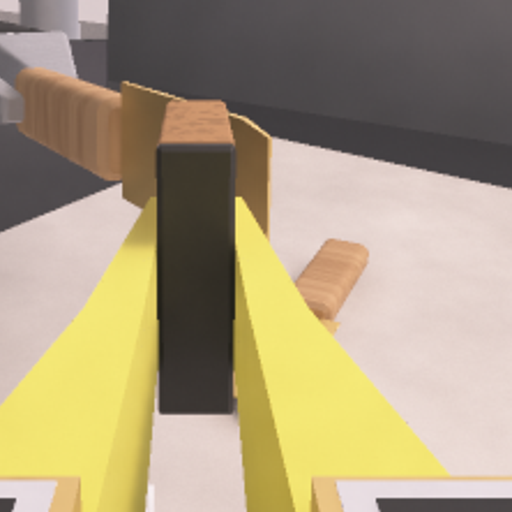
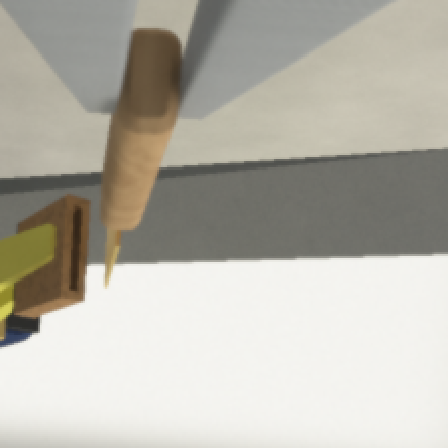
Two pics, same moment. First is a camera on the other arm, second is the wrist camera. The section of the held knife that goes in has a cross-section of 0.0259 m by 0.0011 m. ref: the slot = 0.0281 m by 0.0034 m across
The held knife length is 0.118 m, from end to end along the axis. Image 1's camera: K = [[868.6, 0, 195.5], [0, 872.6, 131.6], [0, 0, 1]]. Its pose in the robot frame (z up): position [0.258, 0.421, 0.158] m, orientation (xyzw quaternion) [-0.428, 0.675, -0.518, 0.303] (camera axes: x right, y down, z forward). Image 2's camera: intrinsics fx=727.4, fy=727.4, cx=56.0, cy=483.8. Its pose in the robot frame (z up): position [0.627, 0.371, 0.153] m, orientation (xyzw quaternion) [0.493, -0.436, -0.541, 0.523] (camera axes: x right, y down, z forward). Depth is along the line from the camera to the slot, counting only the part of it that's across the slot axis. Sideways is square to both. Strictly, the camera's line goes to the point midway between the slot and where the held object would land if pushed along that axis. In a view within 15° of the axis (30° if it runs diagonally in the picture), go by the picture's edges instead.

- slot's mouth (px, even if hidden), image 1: (196, 205)
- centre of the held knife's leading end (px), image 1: (269, 204)
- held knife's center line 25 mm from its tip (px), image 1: (194, 171)
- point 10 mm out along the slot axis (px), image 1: (196, 190)
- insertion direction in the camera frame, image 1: [0.00, 0.18, -0.98]
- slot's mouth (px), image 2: (75, 248)
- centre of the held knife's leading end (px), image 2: (106, 255)
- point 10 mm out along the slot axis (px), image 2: (91, 241)
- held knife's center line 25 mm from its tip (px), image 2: (111, 233)
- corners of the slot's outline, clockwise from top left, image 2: (73, 204), (82, 207), (77, 291), (68, 289)
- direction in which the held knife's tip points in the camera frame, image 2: [0.00, -0.04, 1.00]
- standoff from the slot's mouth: 0.0005 m
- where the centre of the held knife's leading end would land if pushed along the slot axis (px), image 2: (105, 255)
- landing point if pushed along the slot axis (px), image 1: (269, 205)
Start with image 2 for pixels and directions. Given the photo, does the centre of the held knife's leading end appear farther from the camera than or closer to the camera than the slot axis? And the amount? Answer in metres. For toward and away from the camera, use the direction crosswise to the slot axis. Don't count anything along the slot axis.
0.0103 m farther
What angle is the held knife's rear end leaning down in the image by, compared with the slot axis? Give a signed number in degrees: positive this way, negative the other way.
-13
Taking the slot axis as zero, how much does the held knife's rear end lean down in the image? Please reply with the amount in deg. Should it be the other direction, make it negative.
-13
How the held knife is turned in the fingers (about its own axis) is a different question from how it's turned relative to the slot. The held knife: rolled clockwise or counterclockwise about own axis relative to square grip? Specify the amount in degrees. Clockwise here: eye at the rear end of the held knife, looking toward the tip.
0 degrees
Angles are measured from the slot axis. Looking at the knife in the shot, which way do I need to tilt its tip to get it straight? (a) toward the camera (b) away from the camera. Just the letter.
a
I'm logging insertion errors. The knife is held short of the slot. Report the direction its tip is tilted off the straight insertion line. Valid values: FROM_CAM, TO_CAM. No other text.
FROM_CAM
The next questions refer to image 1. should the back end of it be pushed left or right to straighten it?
right
